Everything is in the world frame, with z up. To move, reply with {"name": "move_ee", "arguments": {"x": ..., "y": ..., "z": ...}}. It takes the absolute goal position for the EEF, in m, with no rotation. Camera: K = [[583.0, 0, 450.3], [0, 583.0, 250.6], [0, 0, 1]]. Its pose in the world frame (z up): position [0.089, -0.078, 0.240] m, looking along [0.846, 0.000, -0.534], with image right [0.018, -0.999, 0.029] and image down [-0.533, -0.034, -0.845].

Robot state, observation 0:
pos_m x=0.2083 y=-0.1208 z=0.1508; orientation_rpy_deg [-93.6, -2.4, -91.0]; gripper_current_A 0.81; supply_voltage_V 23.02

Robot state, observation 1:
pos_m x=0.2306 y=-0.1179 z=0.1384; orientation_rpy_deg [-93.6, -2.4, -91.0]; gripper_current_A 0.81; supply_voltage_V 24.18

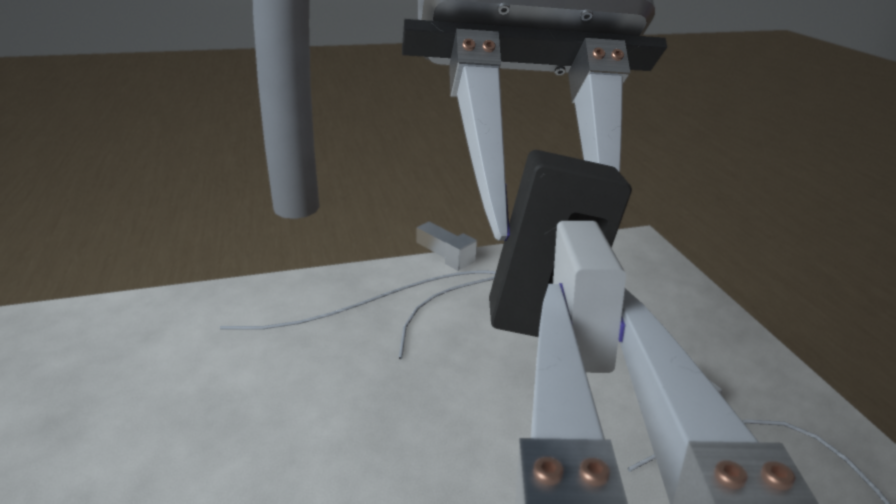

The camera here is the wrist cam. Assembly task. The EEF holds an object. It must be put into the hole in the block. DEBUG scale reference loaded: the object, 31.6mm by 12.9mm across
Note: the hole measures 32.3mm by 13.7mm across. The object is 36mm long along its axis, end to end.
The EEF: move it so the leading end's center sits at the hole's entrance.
{"name": "move_ee", "arguments": {"x": 0.2424, "y": -0.1211, "z": 0.1342}}
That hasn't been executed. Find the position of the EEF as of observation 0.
x=0.2083 y=-0.1208 z=0.1508
